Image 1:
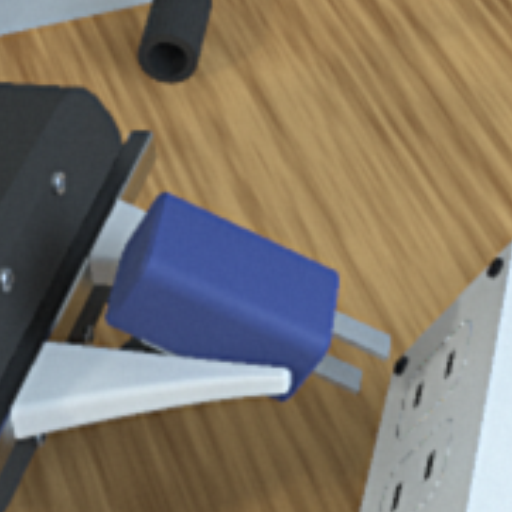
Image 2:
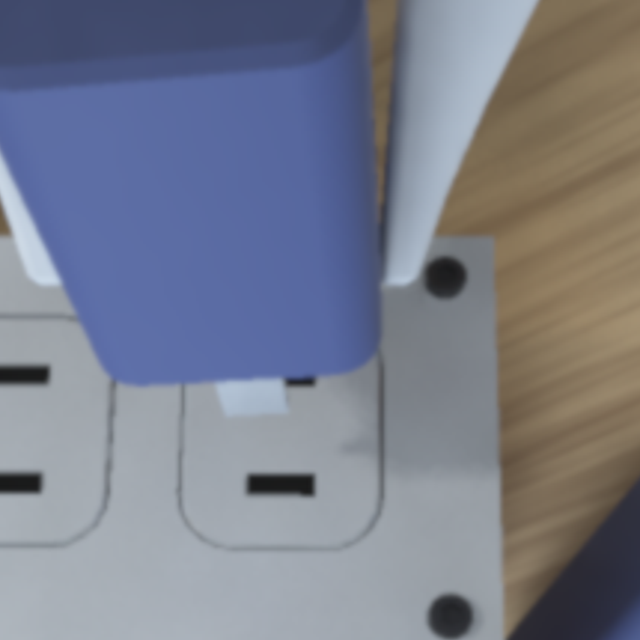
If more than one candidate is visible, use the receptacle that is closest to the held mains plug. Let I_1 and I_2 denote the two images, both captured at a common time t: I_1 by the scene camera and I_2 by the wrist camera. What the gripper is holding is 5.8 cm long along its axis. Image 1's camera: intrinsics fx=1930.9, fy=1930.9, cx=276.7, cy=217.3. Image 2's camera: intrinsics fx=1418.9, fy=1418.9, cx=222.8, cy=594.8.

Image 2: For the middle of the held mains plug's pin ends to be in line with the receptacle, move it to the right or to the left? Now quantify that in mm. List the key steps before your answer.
Tip at [257, 351], receptacle at [281, 429]
Gap along the axis ≈ 13.0 mm
Pushed straight in, it lands at [261, 403]
Its miss has a component of 19.0 px to the left
Scale that way ≈ 9.17 px/mm
Offset = 19.0 / 9.17 = 2.1 mm
Answer: Right, 2.1 mm
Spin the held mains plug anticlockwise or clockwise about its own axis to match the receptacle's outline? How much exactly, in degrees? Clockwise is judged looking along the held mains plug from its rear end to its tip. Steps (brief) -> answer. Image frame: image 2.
Across its tip, its midline runs from [226, 353] to [288, 349]
Matched to the receptacle, that would run from [226, 352] to [288, 350]
So it's rolled about 2° anticlockwise
Answer: Clockwise, 2°
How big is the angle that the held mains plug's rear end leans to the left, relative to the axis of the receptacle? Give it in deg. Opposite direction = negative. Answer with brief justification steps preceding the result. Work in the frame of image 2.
Tip at [257, 351]
30 mm back along its center line: [215, 178]
If it were straight, that would be at [245, 188]
The difference has a component of 29.5 px to the left
At about 12.41 px/mm, that's 29.5 / 12.41 = 2.4 mm
Its rear end leans asin(2.4 / 30) = 5° that way, so its tip points to the right
Answer: 5
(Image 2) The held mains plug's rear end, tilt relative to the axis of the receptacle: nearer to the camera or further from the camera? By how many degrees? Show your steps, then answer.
If it were straight, the held mains plug would be seen about 26° from end-on
It's seen about 28° from end-on
Its rear end leans 28 - 26 = 2° further from the camera, so its tip points nearer to the camera
Answer: Further, 2°
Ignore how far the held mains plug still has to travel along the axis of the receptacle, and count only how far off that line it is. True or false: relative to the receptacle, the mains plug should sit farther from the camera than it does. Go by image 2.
False
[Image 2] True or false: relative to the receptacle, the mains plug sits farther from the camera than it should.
True
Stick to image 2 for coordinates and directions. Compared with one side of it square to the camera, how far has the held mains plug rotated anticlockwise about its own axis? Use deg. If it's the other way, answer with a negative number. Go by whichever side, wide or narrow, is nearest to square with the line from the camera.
-12
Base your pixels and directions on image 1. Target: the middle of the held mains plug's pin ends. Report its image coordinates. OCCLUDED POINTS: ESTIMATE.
[374, 366]
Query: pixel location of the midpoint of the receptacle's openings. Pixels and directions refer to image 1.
[433, 379]
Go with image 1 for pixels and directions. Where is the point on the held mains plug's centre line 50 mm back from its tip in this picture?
[166, 271]
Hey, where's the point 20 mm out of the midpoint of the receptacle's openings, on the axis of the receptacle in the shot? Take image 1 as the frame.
[355, 335]
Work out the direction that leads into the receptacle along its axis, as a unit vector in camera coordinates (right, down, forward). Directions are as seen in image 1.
[0.85, 0.49, 0.19]
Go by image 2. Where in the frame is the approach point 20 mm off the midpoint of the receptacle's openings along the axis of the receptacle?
[278, 349]
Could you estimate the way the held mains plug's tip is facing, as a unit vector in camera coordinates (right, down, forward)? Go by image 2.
[0.14, 0.30, 0.94]
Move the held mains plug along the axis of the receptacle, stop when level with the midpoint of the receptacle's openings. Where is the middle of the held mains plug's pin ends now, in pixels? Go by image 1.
[424, 394]
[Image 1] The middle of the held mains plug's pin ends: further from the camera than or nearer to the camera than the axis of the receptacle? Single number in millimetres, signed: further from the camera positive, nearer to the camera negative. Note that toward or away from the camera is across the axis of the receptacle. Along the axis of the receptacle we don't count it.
0.4
